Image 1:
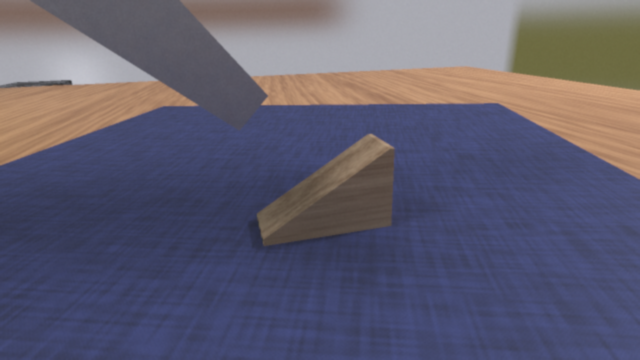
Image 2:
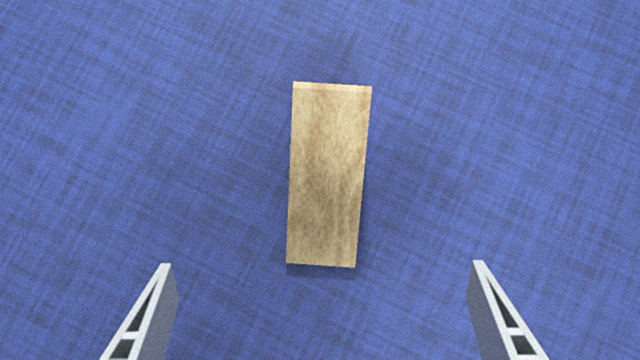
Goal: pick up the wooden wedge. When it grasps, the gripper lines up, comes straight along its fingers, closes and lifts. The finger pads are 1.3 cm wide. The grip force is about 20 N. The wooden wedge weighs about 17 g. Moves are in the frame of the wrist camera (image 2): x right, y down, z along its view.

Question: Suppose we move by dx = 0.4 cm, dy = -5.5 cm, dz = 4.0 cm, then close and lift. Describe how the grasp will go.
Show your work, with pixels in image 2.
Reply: Open fingertips: (218, 90) and (447, 88)
Their height above the table: 2.9 cm
Way in: clear.
The fingers overlap it by 0.9 cm from their tips.
Width at the pads: 2.5 cm
Once gripped, the pads press on it head-on.
Weight: about 17 g
Center of mass: (327, 161)
The pads can hold that.
Answer: It's held firmly, and lifts cleanly.

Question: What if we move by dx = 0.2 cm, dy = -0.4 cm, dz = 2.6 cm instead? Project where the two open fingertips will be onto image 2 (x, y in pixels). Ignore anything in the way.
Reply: (205, 253) and (453, 250)

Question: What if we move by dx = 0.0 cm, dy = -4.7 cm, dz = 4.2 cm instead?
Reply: (208, 116) and (434, 114)
